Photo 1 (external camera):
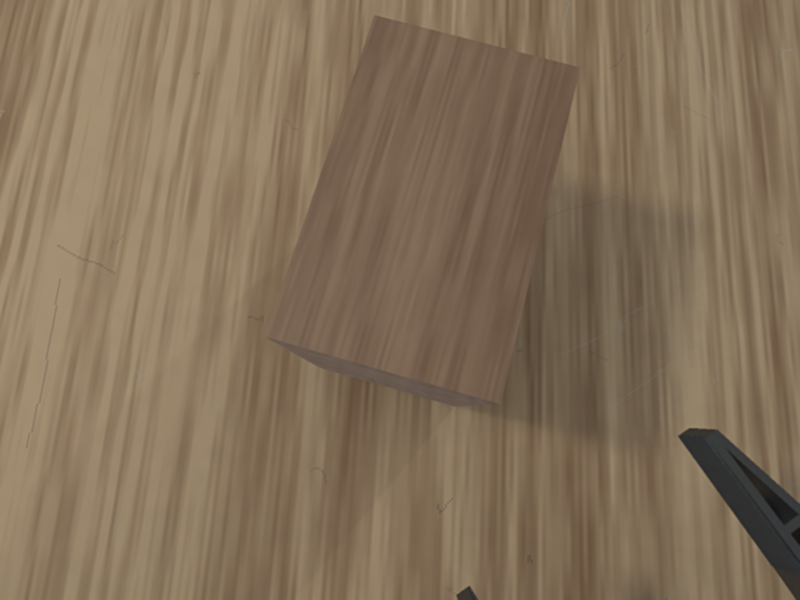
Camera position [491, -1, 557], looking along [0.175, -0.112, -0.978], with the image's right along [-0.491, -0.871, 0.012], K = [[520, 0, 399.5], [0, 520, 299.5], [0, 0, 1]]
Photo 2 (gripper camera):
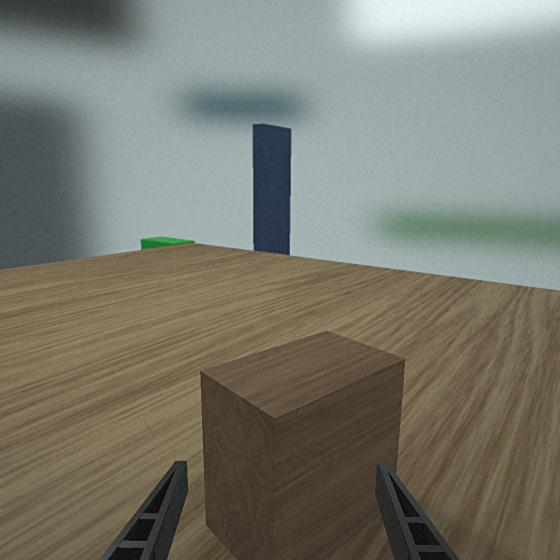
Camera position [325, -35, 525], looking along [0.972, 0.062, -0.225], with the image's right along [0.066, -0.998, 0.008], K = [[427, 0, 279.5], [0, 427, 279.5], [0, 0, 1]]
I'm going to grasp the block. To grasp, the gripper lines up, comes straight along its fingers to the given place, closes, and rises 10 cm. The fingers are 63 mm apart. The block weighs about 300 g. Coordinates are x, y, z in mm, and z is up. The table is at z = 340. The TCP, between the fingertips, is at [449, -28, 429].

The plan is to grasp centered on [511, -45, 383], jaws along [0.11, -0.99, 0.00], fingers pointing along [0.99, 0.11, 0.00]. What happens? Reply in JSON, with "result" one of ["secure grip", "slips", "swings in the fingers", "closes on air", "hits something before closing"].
{"result": "hits something before closing"}
